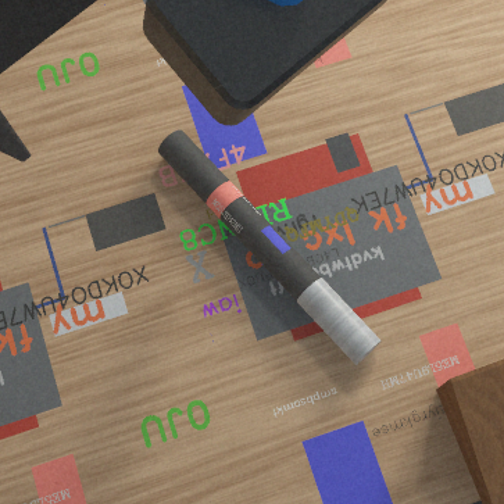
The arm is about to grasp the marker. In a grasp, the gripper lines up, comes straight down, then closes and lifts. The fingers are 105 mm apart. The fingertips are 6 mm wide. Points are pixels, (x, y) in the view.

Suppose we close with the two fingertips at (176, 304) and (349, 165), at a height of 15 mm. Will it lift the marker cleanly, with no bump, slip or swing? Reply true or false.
false
